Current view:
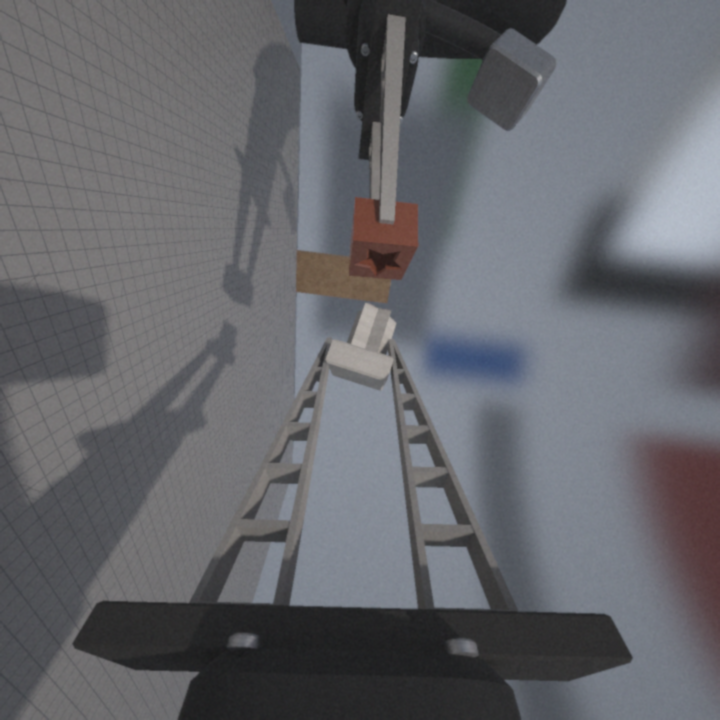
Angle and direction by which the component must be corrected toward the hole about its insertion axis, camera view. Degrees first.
6° clockwise

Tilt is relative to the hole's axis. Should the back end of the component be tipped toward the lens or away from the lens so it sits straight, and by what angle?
Away from the lens, 4°

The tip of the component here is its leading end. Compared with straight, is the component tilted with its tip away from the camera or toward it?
It's tilted with its tip away from the camera.

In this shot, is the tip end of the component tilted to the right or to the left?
It's tilted to the right.
